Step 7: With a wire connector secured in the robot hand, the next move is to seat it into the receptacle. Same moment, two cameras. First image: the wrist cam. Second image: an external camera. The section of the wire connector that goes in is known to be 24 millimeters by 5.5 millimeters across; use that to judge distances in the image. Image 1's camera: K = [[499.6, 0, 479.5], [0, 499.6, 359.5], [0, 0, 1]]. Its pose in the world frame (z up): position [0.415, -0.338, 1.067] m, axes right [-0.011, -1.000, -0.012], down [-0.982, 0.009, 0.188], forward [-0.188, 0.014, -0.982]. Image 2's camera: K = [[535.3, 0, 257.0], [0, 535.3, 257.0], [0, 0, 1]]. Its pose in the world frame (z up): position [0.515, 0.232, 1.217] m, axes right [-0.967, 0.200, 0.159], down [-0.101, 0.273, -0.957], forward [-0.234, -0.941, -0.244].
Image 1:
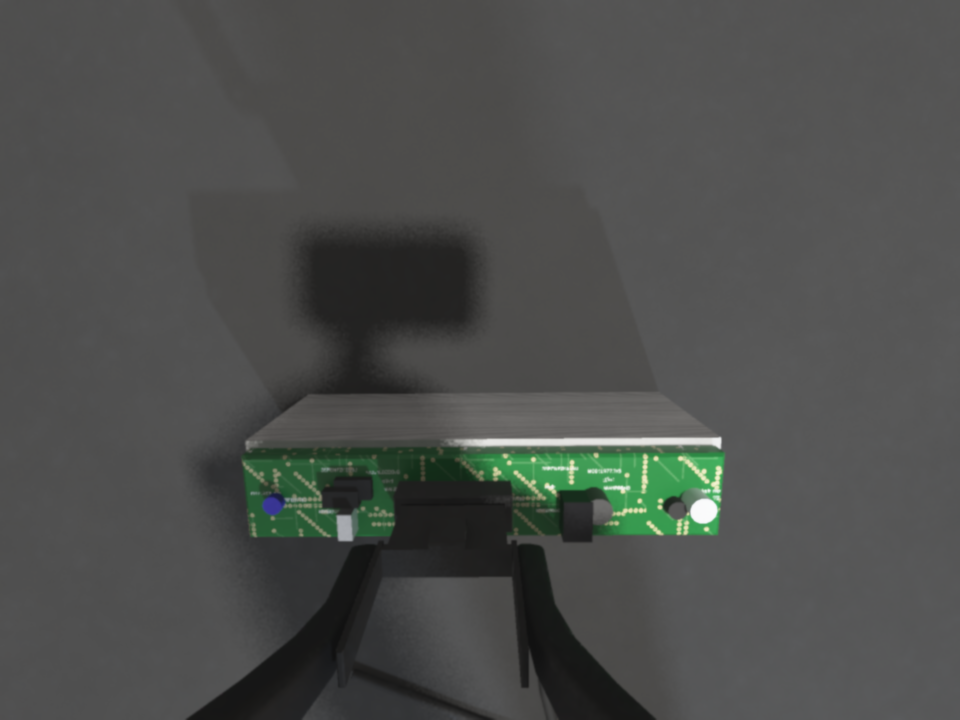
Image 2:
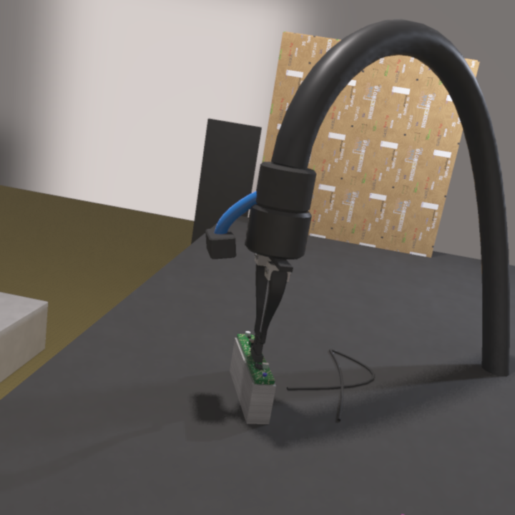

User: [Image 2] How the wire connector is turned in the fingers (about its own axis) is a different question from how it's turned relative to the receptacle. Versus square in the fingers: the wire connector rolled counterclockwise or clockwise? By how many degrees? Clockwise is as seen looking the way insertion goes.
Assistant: 0°
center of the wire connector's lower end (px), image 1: x=453, y=515
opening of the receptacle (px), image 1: x=453, y=515
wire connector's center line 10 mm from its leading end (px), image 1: x=450, y=538
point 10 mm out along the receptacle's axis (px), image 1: x=450, y=538
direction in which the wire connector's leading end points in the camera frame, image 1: [0.01, -0.19, 0.98]
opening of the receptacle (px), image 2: x=257, y=350
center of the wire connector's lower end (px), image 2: x=257, y=350
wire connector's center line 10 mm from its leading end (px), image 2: x=258, y=342
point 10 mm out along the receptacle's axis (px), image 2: x=258, y=342
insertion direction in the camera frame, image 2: [-0.16, 0.96, 0.24]
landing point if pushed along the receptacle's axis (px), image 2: x=257, y=350
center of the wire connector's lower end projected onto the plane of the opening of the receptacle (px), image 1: x=453, y=515
